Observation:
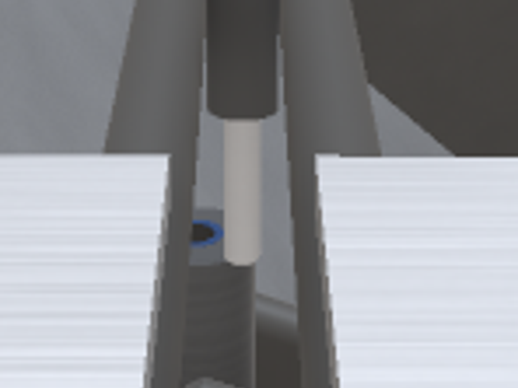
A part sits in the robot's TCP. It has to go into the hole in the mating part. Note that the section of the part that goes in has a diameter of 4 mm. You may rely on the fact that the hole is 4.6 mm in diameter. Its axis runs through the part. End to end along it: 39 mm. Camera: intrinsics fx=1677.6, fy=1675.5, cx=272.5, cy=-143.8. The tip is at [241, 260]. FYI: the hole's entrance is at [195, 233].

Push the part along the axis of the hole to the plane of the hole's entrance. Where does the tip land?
[241, 266]
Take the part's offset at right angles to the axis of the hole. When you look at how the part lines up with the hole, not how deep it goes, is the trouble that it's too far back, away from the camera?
No
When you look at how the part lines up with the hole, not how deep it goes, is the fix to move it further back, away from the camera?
Yes
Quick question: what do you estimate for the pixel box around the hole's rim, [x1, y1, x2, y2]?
[175, 224, 215, 242]
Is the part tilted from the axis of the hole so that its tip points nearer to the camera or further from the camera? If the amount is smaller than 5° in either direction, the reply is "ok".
ok
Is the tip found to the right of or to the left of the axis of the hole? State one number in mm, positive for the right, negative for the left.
5
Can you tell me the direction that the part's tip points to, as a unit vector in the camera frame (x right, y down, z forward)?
[-0.01, 0.98, 0.22]
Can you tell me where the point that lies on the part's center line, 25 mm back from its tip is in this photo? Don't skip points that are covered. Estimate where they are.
[242, 46]
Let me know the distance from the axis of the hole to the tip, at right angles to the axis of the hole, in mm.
10 mm
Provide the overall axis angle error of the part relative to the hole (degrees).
3°
